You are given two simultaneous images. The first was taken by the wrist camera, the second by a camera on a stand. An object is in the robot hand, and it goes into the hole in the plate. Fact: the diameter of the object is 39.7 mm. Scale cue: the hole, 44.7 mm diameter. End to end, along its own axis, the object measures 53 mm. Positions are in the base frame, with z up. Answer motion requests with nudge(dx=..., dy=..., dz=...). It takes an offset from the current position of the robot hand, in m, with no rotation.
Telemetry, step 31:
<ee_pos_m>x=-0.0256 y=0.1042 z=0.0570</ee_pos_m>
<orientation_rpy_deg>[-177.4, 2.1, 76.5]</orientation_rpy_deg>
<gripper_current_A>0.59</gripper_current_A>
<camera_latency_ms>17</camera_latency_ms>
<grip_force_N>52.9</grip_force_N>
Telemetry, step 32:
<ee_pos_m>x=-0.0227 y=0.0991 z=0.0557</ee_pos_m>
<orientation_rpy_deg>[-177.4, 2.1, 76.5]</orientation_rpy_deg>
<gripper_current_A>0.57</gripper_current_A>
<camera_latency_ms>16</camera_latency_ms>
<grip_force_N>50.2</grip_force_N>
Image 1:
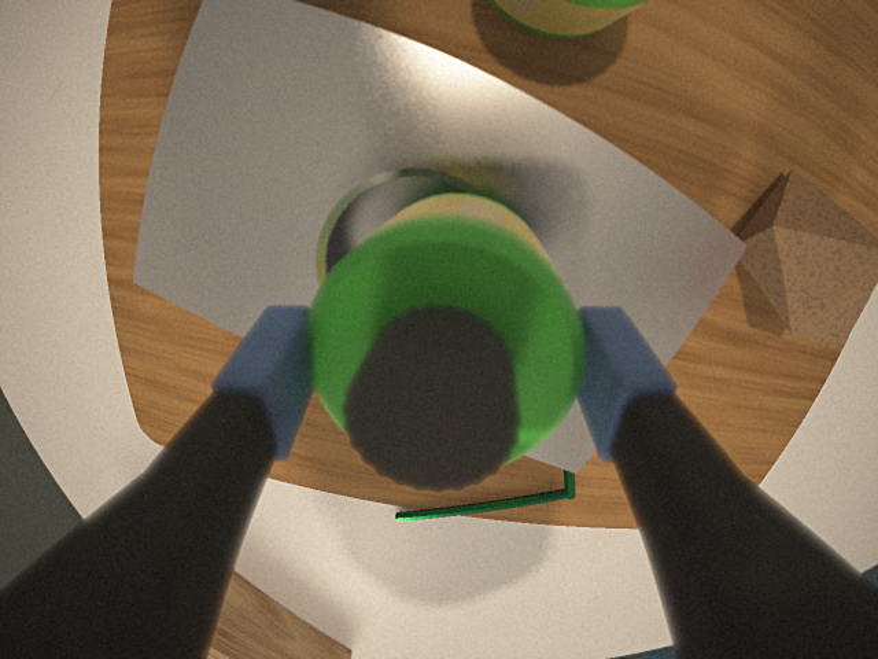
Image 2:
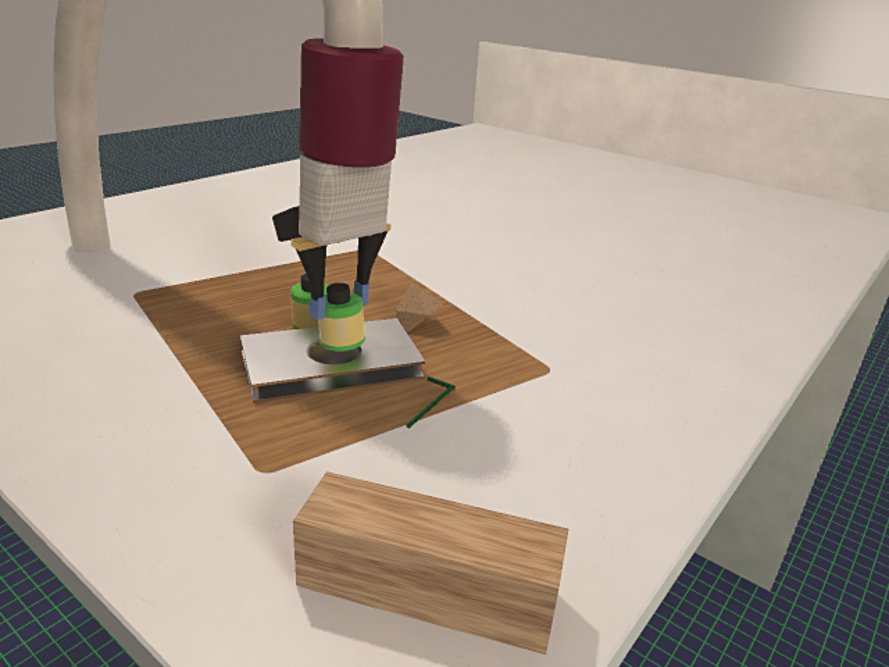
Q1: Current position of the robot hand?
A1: x=-0.0227 y=0.0991 z=0.0557
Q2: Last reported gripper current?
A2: 0.57 A
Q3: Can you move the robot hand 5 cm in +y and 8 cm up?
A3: nudge(dx=0.0000, dy=0.0500, dz=0.0800)
